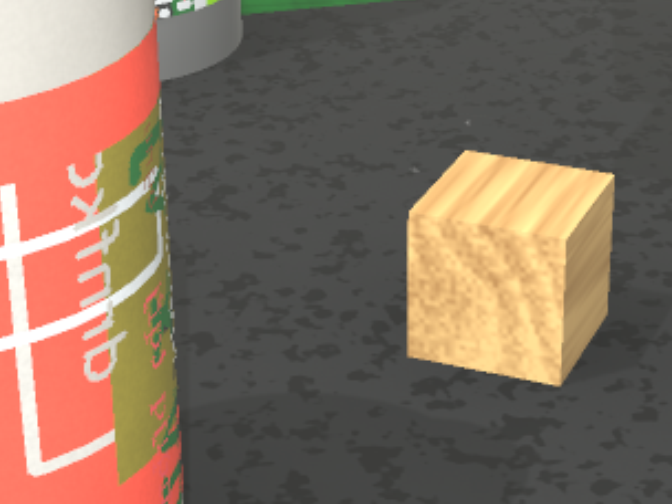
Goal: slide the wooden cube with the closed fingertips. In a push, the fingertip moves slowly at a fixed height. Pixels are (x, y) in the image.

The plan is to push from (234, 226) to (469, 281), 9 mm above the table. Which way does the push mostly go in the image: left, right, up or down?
right

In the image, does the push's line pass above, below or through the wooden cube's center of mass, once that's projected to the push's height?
Through it

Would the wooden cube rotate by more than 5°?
No.
